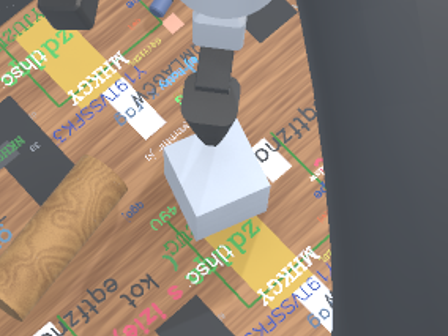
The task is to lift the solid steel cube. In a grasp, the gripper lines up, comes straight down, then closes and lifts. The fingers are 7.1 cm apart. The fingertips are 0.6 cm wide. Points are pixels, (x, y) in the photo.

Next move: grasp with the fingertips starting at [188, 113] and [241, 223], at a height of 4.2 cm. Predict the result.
It's held firmly, and lifts cleanly.
